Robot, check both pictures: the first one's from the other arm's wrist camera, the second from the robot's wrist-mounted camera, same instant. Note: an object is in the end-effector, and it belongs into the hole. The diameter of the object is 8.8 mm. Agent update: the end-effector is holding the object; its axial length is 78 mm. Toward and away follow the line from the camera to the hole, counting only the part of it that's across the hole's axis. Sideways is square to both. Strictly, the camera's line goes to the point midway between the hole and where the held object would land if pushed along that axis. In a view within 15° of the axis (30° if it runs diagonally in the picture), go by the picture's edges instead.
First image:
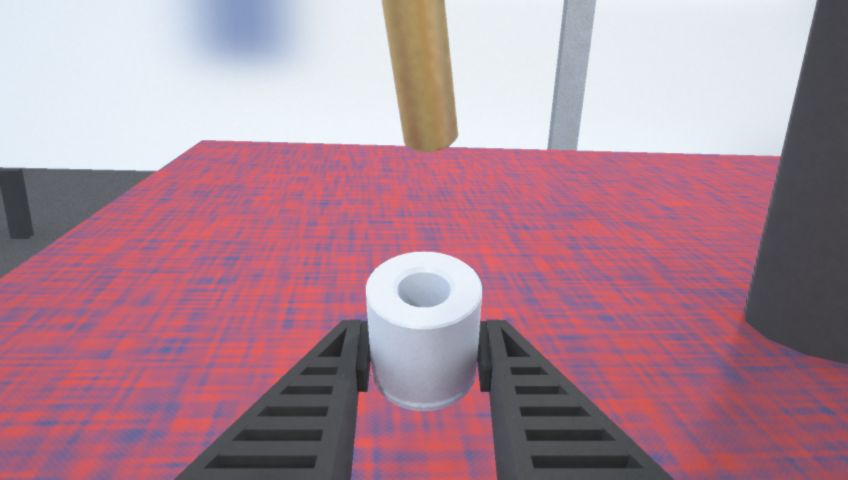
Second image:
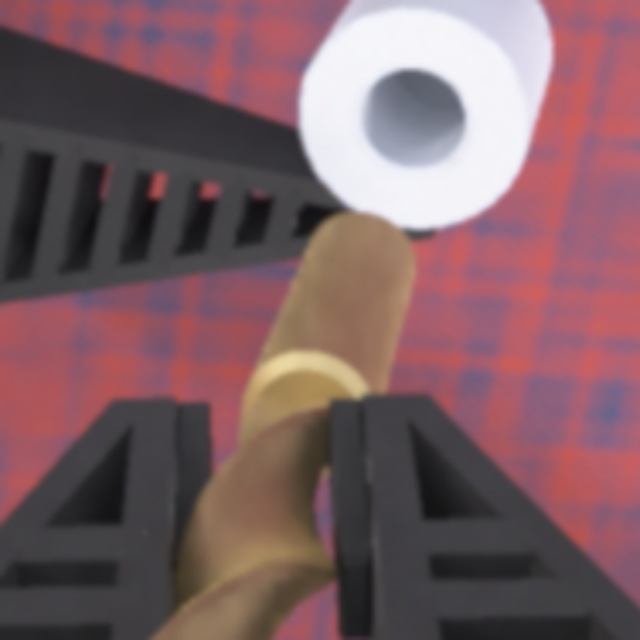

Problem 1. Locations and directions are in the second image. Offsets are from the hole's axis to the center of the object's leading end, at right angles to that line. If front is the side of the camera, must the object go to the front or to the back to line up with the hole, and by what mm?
To the front, 1 mm.
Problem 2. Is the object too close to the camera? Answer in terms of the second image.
No.
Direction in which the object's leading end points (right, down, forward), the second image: [0.17, -0.24, 0.96]
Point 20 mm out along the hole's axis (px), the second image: (375, 200)
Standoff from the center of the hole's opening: 29 mm
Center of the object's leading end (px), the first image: (431, 142)
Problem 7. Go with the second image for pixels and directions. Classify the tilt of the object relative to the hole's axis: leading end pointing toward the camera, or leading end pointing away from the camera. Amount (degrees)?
7° away
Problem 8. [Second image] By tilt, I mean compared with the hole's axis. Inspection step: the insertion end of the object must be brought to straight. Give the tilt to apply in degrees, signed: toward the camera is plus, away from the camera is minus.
7°
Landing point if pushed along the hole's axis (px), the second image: (417, 136)
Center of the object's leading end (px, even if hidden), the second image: (362, 260)
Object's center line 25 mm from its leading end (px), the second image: (325, 367)
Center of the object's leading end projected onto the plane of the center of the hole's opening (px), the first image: (430, 283)
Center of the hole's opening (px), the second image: (411, 121)
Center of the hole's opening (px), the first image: (424, 286)
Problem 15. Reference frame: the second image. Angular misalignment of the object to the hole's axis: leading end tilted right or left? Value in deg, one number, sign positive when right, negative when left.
-1
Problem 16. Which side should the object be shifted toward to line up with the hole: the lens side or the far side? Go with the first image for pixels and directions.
the lens side
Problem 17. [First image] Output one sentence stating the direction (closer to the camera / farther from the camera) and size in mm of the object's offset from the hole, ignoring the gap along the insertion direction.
The object is 1 mm farther from the camera.
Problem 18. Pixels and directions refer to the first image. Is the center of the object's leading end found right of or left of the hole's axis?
Right
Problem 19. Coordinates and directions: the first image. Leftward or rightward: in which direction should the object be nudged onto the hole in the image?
Leftward
